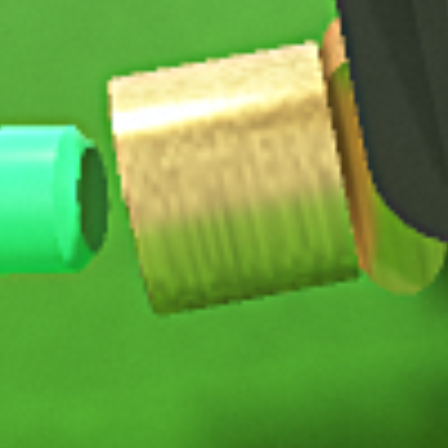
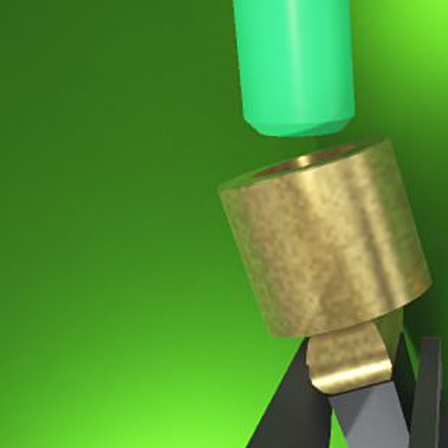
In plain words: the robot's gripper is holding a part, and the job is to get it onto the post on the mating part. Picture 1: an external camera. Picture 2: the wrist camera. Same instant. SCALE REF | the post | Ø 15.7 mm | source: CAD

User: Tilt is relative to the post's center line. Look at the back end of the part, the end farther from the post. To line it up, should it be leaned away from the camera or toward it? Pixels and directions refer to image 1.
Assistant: Toward it
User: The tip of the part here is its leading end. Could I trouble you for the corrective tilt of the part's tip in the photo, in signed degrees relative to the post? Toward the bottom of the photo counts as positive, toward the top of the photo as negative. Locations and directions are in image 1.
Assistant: -9°
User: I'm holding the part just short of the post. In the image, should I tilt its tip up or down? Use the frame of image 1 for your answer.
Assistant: Up
